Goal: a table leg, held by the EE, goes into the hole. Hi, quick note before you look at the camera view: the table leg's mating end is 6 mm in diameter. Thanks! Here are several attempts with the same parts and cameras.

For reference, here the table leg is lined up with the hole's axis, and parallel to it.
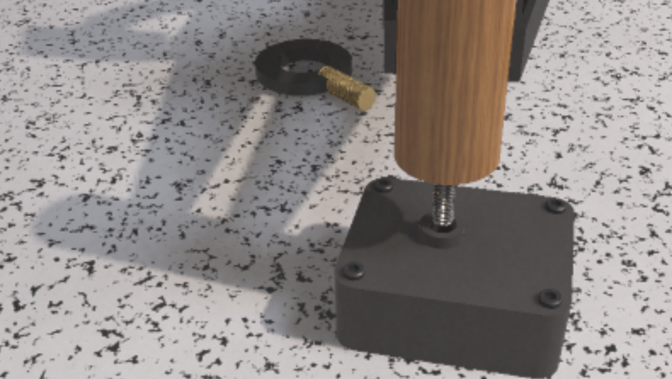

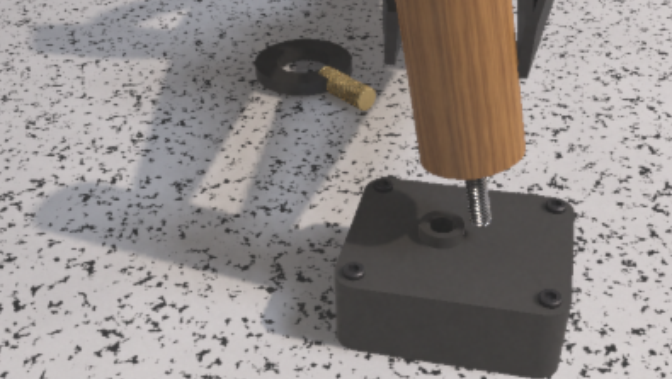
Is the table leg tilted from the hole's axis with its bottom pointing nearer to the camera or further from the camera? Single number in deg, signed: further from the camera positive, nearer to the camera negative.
-4

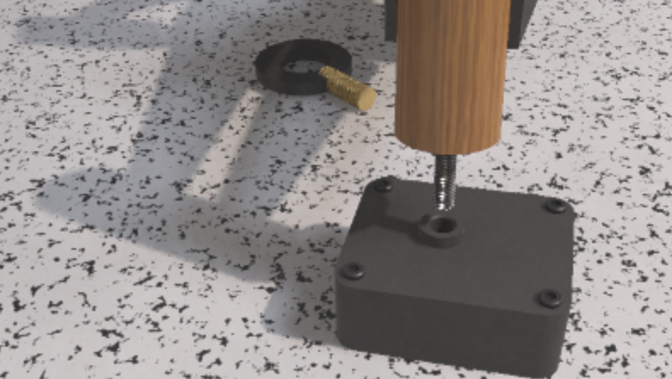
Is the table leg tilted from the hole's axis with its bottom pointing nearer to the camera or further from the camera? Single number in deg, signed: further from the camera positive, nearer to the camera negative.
-9

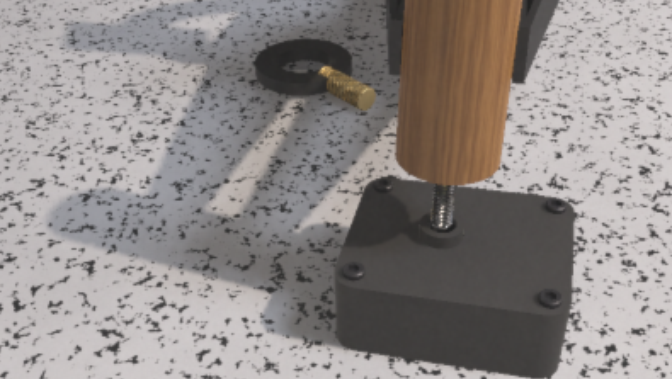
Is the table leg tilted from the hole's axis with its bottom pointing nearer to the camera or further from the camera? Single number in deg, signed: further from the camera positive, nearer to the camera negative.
-2

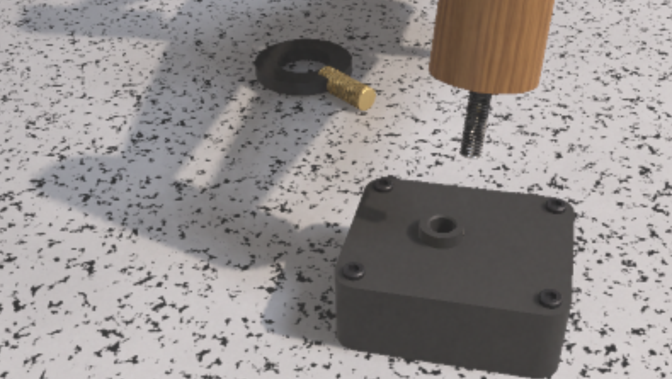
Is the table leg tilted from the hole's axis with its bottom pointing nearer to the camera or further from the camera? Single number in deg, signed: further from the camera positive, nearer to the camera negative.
-10

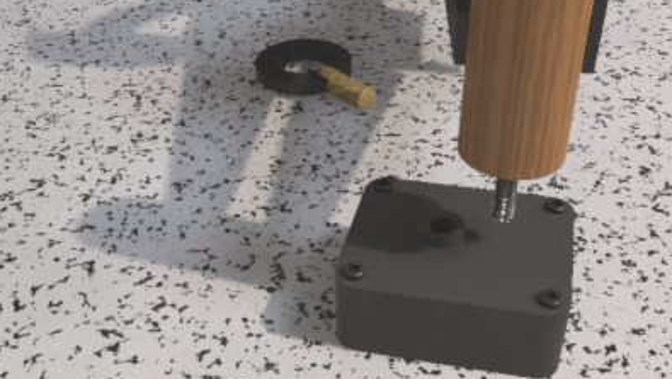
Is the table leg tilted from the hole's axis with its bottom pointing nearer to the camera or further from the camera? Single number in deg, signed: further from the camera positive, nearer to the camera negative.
0

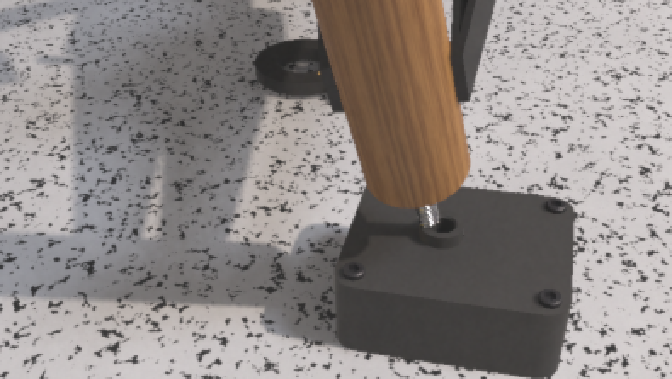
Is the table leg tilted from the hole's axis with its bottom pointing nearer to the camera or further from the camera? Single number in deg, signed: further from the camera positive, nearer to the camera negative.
+13

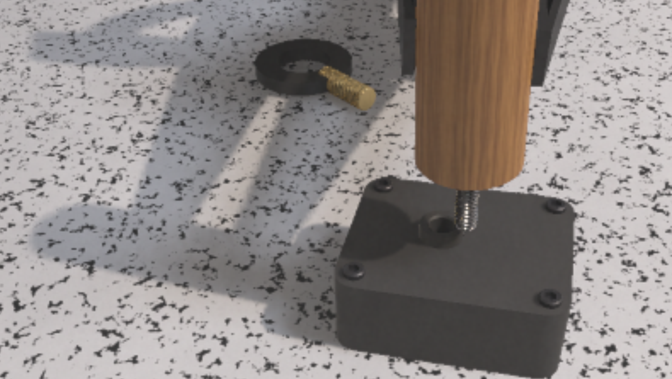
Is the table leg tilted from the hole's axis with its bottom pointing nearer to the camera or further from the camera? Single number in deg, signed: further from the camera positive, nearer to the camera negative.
+1
